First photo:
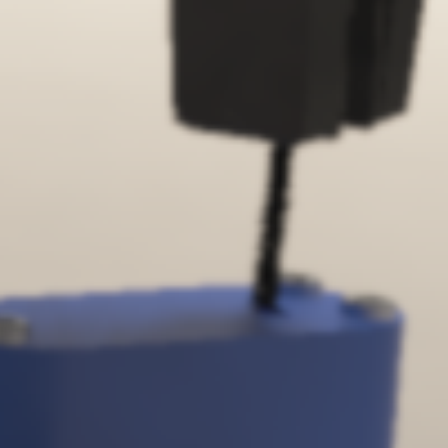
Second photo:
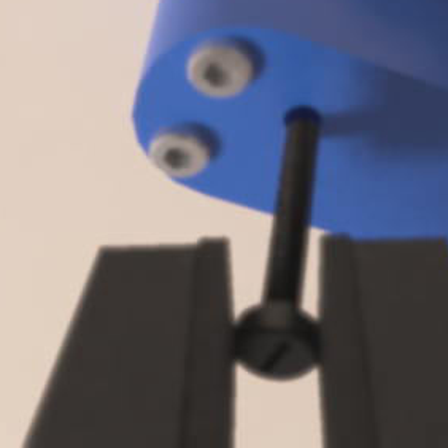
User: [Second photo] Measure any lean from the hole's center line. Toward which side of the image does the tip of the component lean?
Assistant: Right
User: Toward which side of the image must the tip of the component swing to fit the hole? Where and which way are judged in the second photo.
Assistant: Left
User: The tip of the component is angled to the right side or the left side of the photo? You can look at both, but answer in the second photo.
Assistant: It is angled to the right side.
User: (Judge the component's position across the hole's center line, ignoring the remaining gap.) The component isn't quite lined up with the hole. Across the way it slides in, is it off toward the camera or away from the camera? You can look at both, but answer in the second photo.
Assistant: away
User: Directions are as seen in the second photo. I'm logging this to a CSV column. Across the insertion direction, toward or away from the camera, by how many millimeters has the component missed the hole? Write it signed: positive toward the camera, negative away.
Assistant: -1.0
